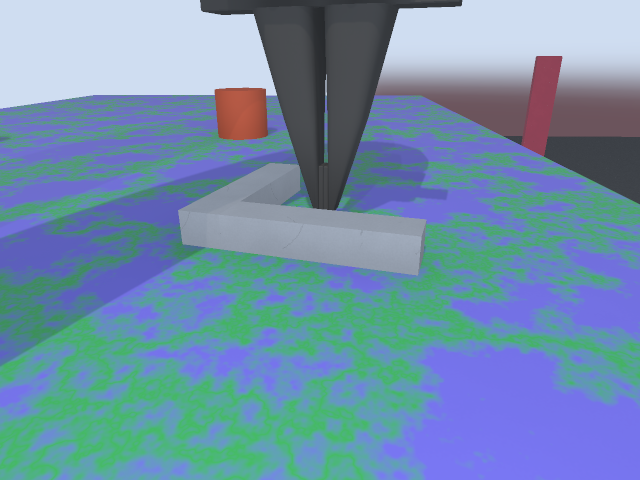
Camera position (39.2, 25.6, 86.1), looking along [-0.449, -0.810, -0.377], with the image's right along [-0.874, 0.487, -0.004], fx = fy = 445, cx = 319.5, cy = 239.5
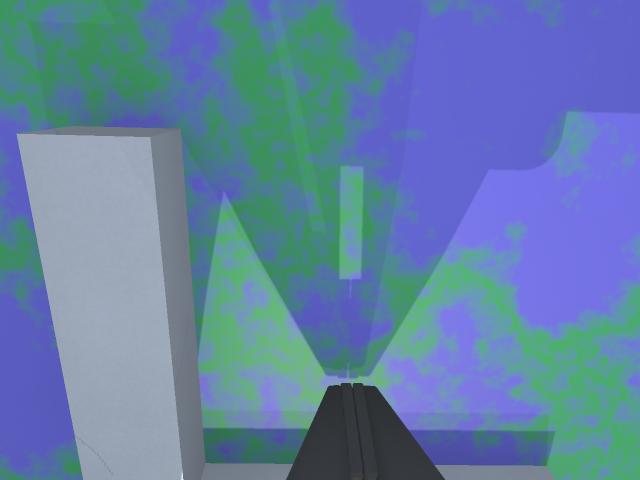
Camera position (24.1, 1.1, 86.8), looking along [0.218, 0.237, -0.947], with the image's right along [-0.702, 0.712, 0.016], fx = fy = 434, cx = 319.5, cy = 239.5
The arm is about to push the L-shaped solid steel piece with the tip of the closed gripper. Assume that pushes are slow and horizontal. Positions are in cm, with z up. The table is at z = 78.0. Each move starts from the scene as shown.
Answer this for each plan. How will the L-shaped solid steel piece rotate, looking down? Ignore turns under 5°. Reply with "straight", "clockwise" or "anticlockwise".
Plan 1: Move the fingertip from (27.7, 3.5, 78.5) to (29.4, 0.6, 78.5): anticlockwise
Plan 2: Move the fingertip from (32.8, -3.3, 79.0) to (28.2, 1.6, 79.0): clockwise
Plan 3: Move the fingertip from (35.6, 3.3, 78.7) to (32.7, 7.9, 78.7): anticlockwise
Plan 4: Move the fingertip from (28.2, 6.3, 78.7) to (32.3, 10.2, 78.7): clockwise
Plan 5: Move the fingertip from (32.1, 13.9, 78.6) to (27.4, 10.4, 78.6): anticlockwise
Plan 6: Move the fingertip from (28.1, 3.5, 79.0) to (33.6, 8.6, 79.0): straight
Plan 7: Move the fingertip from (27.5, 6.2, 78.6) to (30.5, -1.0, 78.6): anticlockwise
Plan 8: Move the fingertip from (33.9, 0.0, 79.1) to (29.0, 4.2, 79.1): clockwise
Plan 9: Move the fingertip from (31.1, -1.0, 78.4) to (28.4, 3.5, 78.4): clockwise
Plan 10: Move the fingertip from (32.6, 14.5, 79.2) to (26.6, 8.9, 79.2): anticlockwise
